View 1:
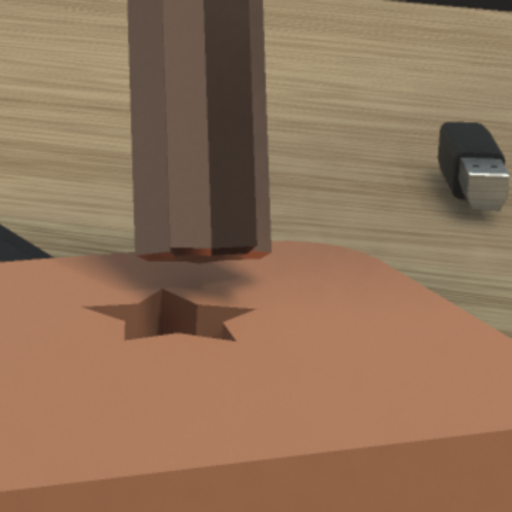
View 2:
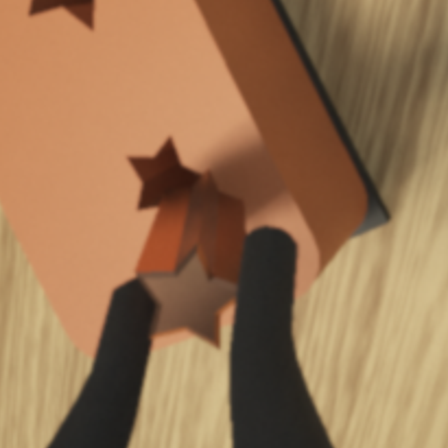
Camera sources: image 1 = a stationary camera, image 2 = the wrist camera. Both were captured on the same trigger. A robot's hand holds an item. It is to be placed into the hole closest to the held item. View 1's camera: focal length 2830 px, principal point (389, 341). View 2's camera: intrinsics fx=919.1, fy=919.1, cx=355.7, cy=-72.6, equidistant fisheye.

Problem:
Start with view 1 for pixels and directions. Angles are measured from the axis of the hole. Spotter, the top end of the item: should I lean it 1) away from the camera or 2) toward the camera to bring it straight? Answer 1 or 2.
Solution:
2
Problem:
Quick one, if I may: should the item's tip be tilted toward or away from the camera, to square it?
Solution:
Away
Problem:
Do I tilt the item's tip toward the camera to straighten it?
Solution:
No.
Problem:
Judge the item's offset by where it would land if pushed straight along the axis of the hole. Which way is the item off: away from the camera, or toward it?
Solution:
away
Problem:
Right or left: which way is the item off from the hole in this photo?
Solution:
It's off to the right.
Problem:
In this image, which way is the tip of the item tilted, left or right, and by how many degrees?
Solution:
Right, 5 degrees
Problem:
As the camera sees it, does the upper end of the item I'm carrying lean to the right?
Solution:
No
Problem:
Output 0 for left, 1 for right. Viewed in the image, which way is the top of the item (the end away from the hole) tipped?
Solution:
0
